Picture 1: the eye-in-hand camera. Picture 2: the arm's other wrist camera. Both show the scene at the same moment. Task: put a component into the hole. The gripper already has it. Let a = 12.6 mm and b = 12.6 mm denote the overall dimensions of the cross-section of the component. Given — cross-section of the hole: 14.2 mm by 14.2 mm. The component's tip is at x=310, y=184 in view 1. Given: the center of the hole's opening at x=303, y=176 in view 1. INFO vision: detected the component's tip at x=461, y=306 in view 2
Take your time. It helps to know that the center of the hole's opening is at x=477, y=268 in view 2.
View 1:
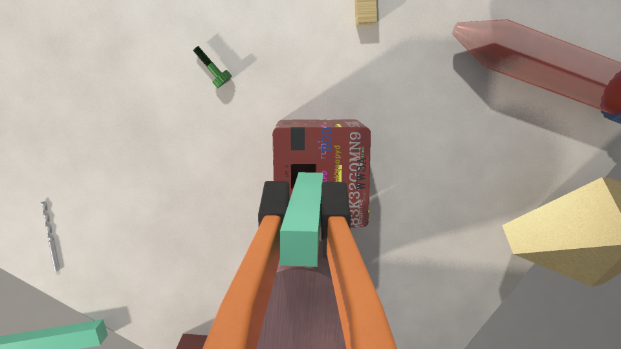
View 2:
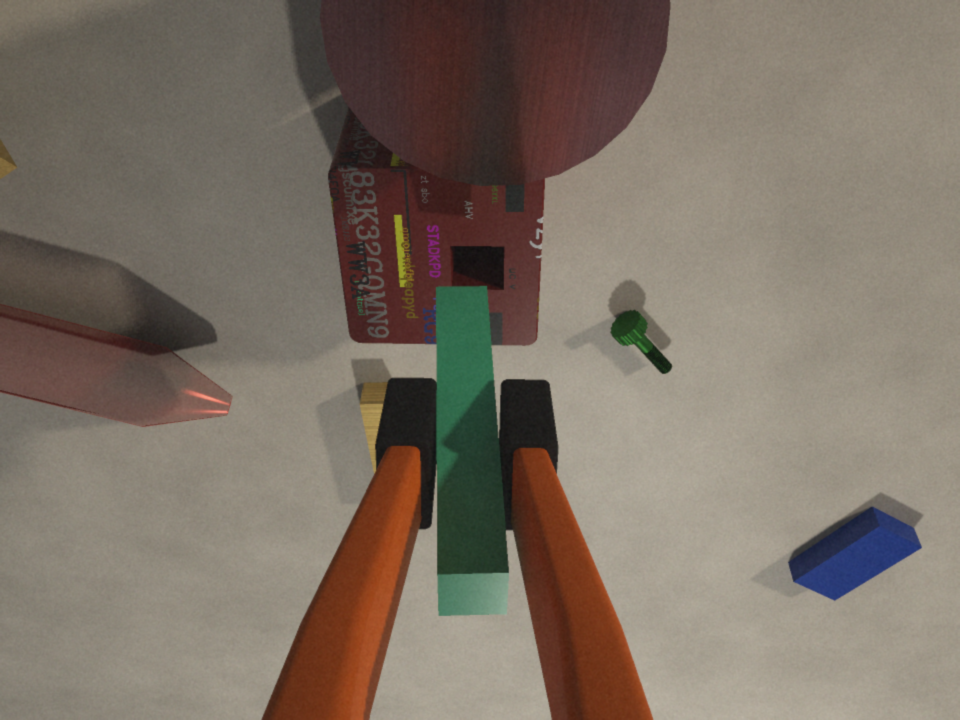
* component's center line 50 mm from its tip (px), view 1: x=305, y=214
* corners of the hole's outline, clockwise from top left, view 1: x=290, y=164, x=316, y=164, x=316, y=189, x=291, y=189
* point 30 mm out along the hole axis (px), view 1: x=304, y=189
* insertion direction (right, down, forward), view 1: [-0.02, -0.21, 0.98]
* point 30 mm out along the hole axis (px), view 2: x=473, y=341
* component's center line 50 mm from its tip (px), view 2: x=467, y=450
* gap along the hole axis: 17 mm
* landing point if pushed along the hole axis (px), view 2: x=464, y=267
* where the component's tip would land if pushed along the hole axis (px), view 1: x=309, y=177

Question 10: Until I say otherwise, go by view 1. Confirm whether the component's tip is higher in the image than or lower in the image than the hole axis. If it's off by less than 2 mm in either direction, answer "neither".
neither

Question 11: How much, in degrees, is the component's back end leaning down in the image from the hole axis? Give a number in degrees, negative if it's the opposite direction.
1

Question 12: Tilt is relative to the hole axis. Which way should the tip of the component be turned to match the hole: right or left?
Left

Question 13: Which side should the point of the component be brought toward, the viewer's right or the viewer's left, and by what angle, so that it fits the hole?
The viewer's left, 4°

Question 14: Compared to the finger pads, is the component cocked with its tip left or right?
right

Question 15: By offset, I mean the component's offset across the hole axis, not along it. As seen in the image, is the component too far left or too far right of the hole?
Too far right

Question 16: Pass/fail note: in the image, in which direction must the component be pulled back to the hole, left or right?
Left

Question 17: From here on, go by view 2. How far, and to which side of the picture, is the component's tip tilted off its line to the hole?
4° to the left
